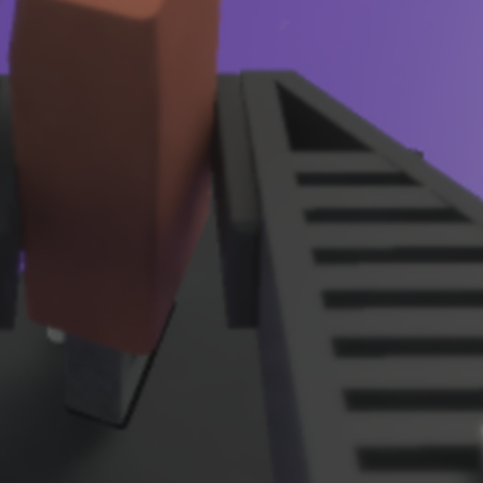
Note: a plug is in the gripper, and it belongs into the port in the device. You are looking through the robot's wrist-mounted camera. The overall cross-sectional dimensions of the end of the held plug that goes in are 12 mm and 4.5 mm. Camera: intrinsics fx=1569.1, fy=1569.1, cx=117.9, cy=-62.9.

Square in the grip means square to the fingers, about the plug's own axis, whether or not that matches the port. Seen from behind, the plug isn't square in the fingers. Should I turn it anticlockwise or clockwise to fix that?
anticlockwise
